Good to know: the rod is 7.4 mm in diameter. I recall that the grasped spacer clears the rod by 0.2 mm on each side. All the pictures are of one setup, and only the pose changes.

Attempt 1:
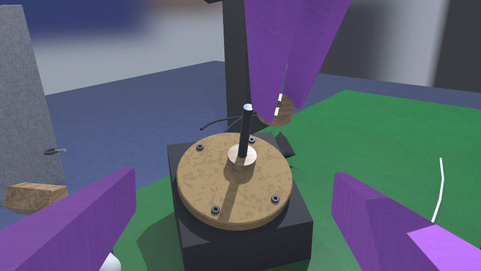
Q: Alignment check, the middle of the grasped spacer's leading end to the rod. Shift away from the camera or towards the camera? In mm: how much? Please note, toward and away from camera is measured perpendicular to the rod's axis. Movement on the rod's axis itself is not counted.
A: away, 9 mm
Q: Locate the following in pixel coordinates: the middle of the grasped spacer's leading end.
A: (274, 115)

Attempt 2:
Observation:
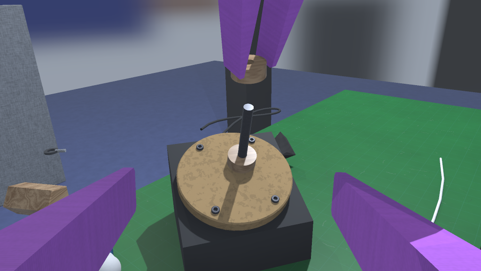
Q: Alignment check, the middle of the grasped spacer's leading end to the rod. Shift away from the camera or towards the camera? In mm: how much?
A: towards, 3 mm
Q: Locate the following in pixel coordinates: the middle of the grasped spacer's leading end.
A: (248, 75)

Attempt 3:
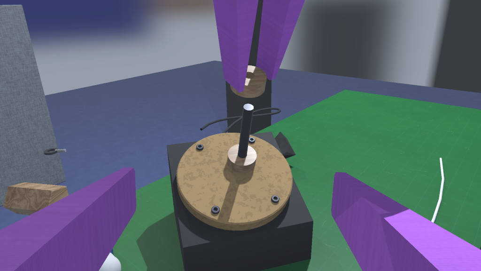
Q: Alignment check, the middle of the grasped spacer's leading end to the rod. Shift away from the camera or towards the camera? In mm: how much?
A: towards, 3 mm
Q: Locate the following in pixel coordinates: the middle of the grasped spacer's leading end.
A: (247, 87)

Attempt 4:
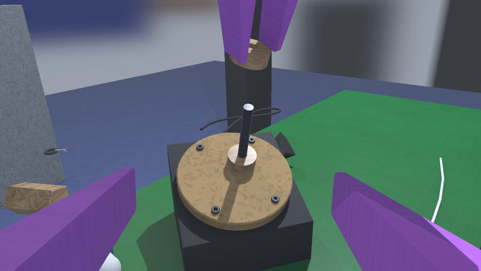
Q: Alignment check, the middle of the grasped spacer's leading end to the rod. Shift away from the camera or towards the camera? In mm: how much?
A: away, 4 mm
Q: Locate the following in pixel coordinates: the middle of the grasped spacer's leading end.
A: (248, 61)

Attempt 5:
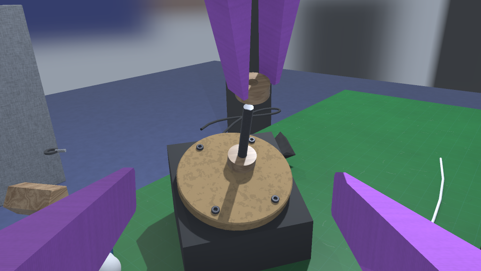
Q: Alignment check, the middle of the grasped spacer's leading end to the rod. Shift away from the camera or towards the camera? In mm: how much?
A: 0 mm
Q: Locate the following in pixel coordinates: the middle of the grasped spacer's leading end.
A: (252, 94)

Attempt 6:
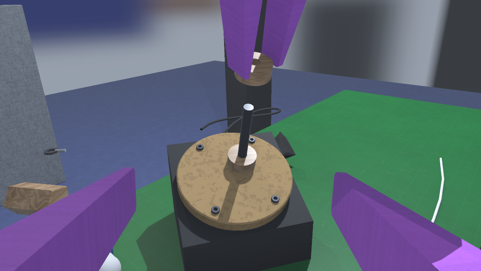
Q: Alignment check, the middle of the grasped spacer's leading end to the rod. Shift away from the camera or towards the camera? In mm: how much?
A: away, 4 mm
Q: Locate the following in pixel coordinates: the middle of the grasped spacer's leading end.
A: (252, 75)

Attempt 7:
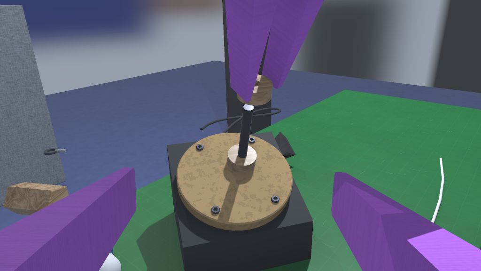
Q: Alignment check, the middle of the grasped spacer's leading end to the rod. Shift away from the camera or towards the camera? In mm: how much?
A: away, 2 mm
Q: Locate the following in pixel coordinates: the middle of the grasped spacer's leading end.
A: (254, 95)

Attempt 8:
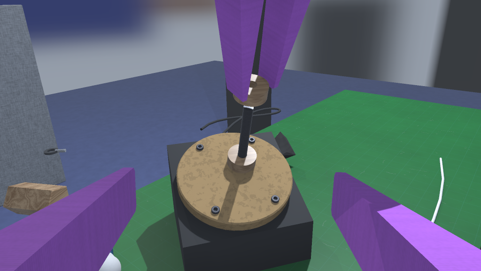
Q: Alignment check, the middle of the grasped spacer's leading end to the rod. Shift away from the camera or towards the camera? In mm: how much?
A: 0 mm
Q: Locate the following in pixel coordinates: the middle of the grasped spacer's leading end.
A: (250, 95)
